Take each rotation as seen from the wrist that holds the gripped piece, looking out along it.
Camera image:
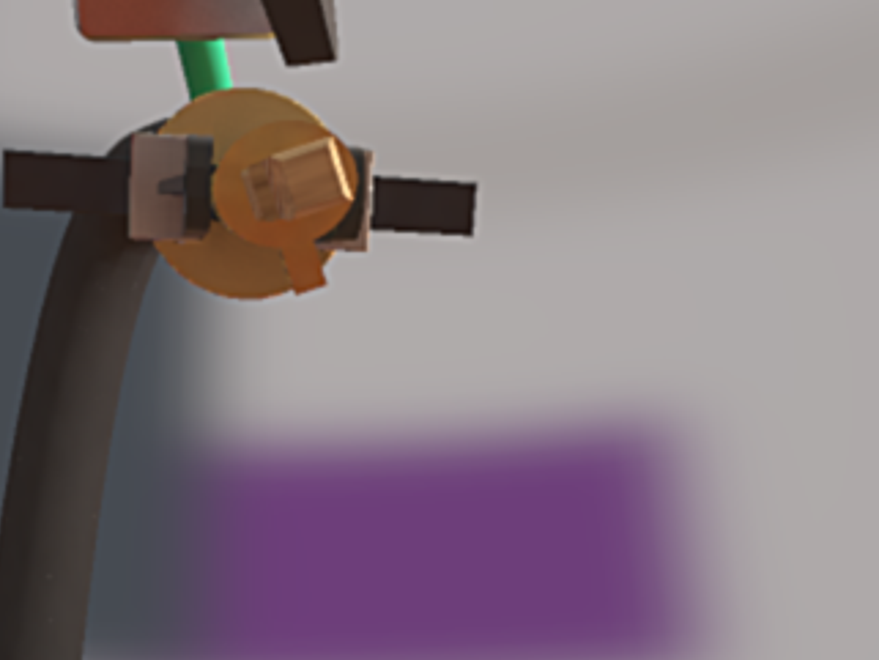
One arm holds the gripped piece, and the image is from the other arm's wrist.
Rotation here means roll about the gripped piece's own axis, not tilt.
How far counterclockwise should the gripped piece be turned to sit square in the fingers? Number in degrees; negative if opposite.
+21
